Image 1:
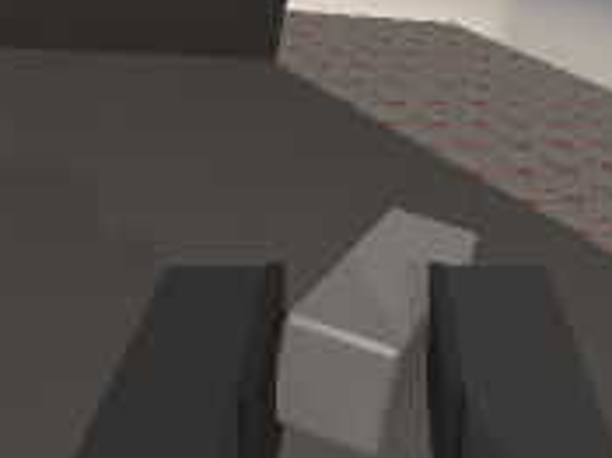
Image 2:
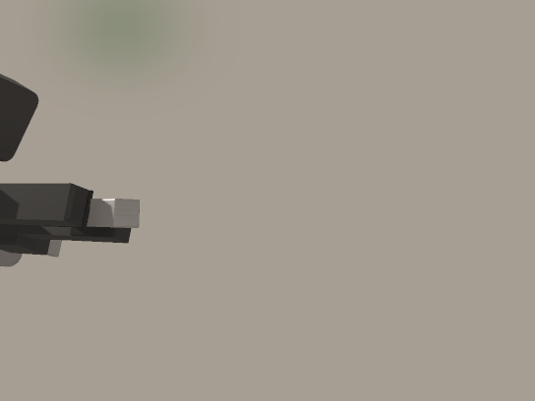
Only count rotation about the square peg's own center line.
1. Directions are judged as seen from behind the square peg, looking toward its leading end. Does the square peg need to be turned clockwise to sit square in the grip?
No

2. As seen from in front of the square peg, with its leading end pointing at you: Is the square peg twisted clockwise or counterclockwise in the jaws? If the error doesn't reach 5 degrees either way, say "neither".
Counterclockwise
